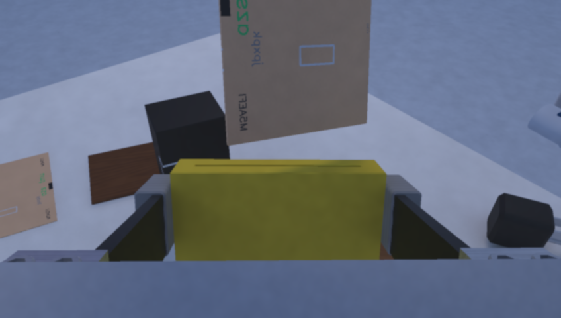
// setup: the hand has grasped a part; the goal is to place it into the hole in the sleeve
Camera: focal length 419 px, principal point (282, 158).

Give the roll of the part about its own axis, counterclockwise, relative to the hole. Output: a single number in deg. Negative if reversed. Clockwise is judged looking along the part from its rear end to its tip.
30
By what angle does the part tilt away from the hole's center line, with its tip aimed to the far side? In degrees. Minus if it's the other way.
0
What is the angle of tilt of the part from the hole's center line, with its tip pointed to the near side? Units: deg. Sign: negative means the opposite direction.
0
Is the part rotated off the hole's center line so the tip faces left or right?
Right
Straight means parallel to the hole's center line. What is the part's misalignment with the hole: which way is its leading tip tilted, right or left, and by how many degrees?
Right, 2 degrees
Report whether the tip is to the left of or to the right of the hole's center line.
Right
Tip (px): (303, 133)
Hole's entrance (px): (278, 165)
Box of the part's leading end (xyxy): [231, 123, 363, 145]
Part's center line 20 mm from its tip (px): (303, 70)
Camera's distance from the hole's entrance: 13.8 cm
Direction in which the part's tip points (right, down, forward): [0.02, 0.96, 0.28]
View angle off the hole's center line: 73 degrees
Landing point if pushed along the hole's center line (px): (302, 165)
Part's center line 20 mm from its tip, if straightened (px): (305, 70)
